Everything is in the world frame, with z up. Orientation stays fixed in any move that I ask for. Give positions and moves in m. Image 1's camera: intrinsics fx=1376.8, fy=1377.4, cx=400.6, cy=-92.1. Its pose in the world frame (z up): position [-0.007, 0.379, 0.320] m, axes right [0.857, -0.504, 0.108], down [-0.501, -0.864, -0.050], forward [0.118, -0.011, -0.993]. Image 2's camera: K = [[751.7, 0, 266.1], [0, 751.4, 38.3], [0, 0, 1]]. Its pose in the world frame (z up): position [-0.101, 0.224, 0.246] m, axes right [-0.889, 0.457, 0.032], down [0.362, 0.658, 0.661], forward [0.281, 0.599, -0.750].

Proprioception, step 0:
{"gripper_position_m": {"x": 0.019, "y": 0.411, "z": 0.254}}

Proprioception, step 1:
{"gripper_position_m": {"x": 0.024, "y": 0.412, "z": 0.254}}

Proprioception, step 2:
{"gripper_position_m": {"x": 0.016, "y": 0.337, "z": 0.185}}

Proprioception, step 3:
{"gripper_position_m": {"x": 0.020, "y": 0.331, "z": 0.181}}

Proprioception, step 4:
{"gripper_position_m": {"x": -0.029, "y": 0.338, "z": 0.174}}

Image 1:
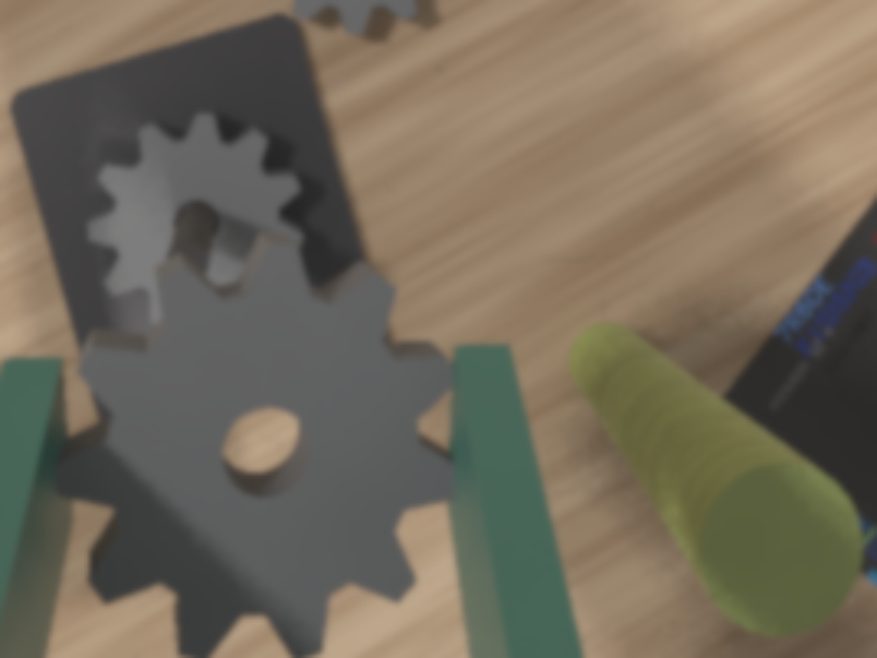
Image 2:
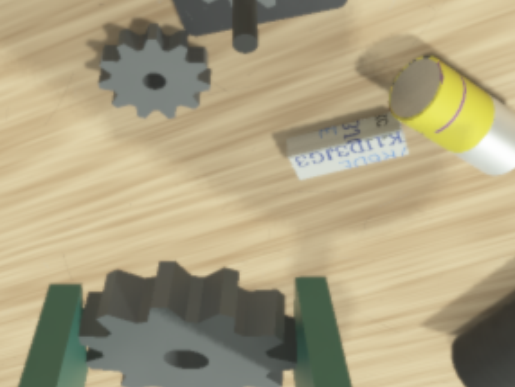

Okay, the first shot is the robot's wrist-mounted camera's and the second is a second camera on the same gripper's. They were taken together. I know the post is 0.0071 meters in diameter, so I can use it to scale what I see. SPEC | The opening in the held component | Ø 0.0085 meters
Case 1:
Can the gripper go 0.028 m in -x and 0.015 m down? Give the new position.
{"x": -0.057, "y": 0.338, "z": 0.159}

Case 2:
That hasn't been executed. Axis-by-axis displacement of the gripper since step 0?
{"x": -0.048, "y": -0.073, "z": -0.080}
